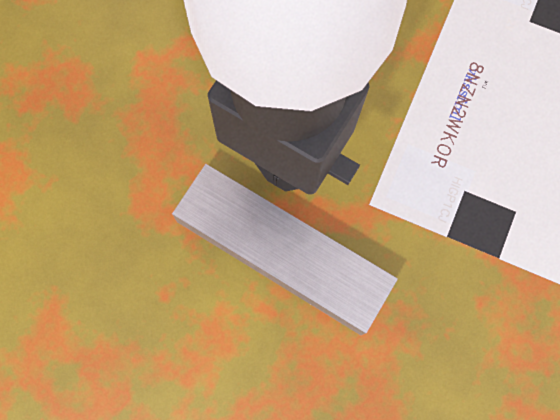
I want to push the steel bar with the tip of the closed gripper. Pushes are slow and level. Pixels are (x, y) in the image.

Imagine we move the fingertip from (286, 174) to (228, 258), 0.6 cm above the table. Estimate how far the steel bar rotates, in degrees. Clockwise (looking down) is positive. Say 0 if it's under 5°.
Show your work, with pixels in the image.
In the image, it goes mostly down.
The center of mass is at (283, 249).
The push's line passes left of the center of mass.
Pushing down, left of the center of mass, turns it counterclockwise.
Answer: -36
